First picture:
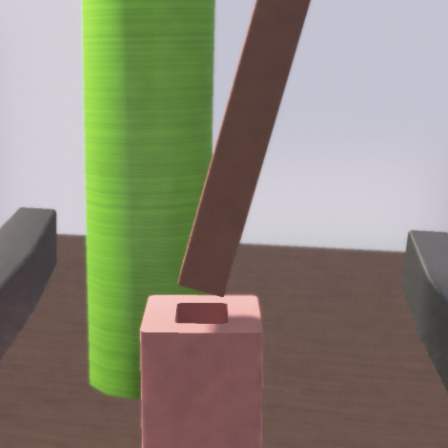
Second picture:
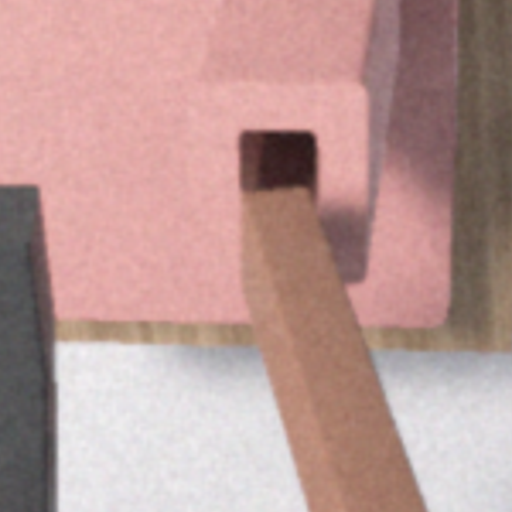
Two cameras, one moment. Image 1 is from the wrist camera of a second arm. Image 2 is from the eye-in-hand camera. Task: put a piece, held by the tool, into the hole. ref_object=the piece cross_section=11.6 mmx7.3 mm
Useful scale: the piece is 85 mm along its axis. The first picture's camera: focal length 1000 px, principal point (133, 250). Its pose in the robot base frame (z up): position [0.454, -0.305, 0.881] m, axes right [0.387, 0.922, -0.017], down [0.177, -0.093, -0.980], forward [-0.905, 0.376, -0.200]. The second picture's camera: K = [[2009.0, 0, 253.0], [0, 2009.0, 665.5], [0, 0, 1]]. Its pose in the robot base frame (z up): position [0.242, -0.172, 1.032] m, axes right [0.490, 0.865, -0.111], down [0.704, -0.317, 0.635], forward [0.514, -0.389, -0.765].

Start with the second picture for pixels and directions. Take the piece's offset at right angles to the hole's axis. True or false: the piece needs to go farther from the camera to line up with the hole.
False
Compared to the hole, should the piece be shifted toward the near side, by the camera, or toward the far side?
Toward the near side, 3.0 mm.
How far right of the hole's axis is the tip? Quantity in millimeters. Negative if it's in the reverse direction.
+0.8
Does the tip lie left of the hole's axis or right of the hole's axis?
right
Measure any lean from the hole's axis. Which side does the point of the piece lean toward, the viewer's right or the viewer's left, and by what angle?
The viewer's left, 16°
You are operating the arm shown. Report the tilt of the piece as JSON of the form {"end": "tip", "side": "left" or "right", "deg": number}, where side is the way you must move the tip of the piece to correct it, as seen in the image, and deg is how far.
{"end": "tip", "side": "right", "deg": 16}
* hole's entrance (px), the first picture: (202, 312)
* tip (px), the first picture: (202, 280)
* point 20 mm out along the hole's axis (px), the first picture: (201, 188)
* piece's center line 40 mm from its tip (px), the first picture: (275, 25)
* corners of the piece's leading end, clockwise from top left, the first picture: (182, 264), (225, 276), (223, 297), (177, 284)
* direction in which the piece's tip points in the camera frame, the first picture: [-0.25, 0.93, 0.27]
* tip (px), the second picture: (275, 240)
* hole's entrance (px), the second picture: (279, 186)
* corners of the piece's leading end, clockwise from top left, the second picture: (239, 193), (310, 187), (309, 286), (241, 292)
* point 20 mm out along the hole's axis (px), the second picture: (258, 280)
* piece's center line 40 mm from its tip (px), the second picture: (351, 470)
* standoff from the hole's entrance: 6.0 mm
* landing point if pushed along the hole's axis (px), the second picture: (281, 213)
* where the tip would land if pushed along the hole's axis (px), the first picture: (202, 317)
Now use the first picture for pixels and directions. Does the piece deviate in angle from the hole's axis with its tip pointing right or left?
left
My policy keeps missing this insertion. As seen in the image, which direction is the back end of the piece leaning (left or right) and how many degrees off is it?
Right, 15 degrees
